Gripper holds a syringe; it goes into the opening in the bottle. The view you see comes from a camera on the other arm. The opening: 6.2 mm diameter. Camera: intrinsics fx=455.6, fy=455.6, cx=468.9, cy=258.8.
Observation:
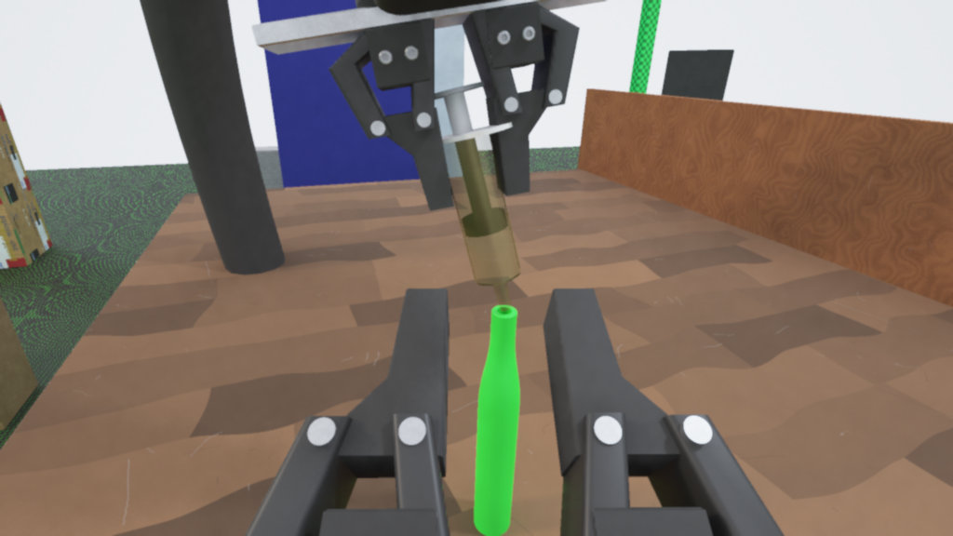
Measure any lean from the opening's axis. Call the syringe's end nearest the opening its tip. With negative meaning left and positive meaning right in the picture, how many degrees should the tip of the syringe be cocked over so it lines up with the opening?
-16°

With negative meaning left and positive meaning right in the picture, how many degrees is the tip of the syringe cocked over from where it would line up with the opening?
16°

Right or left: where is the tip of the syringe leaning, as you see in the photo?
right

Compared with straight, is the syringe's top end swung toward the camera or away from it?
The top end is swung away from the camera.

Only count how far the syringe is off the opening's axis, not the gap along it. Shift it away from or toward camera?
Away

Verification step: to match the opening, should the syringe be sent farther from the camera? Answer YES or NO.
YES

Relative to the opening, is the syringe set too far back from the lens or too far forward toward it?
Too far forward toward the lens, 2.1 mm.
